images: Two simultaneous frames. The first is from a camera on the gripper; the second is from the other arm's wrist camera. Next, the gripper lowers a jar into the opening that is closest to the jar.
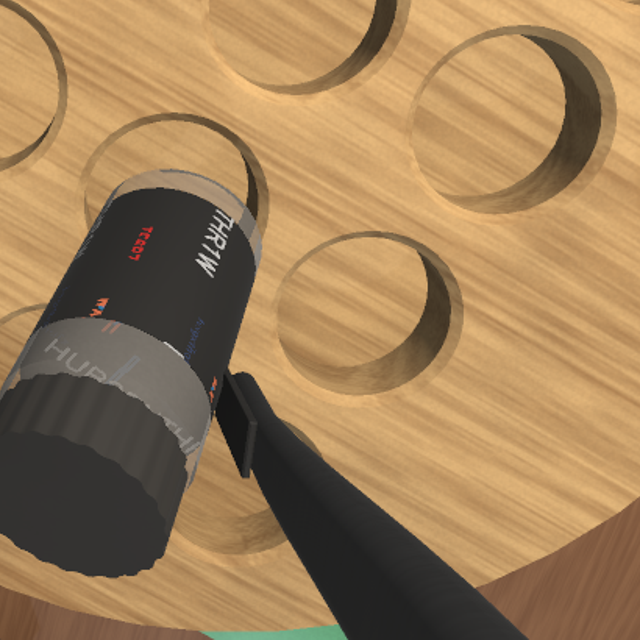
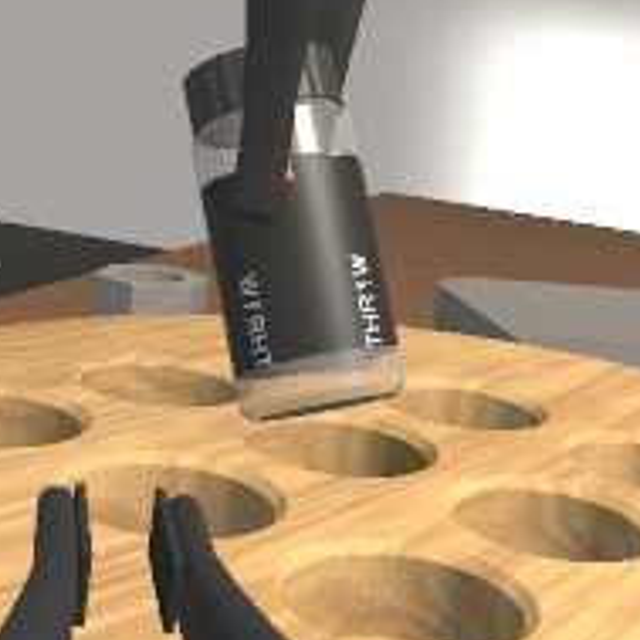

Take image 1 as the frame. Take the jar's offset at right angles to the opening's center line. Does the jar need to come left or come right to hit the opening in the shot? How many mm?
Left, 1 mm
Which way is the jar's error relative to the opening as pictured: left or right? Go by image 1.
Right
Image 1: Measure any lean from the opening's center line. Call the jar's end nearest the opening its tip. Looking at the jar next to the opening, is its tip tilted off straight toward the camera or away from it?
Its tip is tilted off toward the camera.
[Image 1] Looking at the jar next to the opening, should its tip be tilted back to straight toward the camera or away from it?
Its tip should be tilted back away from the camera.
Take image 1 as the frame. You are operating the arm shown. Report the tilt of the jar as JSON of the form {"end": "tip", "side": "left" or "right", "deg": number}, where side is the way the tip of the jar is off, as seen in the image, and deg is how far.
{"end": "tip", "side": "right", "deg": 22.2}
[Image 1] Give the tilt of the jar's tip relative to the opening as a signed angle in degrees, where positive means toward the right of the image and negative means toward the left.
+22.2°
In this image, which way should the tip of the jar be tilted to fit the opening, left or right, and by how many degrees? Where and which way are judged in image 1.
Left, 22.2 degrees
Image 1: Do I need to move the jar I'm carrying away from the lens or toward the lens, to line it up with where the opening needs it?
I need to move it toward the lens.
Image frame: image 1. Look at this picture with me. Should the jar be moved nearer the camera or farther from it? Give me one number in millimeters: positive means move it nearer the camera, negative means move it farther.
+4 mm
